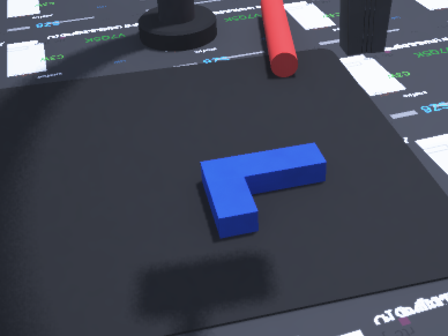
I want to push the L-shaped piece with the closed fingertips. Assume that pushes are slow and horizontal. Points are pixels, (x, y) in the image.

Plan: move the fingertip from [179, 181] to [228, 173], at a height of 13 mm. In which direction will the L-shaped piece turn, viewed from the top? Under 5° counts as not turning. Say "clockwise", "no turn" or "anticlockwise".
clockwise

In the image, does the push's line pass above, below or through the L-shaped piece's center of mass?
Above it

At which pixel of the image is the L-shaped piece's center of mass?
[254, 181]
